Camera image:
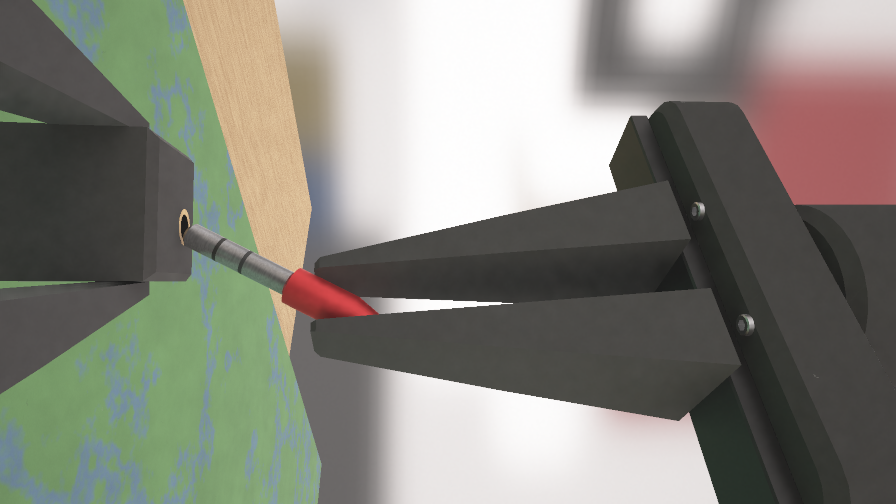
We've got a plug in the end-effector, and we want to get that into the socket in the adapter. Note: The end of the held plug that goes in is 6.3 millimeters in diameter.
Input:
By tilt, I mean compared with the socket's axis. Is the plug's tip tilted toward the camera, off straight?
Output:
No.
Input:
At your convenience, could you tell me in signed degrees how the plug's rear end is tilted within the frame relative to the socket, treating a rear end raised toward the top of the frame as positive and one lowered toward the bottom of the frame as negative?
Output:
-25°
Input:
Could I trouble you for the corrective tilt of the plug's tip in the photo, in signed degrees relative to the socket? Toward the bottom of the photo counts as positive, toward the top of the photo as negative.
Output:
+25°
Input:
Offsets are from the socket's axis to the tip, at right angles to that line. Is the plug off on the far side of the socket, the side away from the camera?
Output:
No
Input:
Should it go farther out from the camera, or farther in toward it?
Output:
Farther out from the camera, 3.3 mm.
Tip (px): (188, 233)
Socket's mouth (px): (184, 227)
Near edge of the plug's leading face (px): (184, 232)
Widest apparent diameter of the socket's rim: 26 px
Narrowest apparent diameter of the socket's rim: 8 px
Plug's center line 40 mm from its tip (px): (327, 303)
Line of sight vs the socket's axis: 74 degrees
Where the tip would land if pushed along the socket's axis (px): (180, 233)
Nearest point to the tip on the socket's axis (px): (192, 227)
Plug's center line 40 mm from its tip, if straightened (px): (347, 235)
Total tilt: 28 degrees
